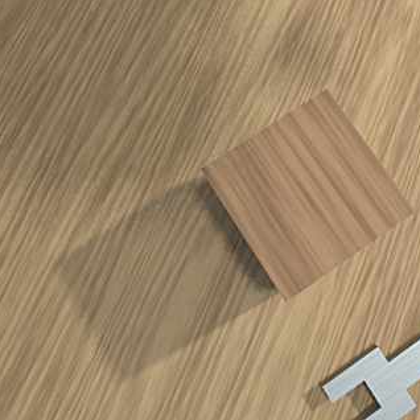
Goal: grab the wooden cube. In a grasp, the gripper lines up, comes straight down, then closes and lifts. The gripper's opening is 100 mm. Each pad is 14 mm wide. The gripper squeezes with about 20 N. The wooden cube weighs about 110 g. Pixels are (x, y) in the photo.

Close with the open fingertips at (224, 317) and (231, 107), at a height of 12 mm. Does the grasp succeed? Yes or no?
No
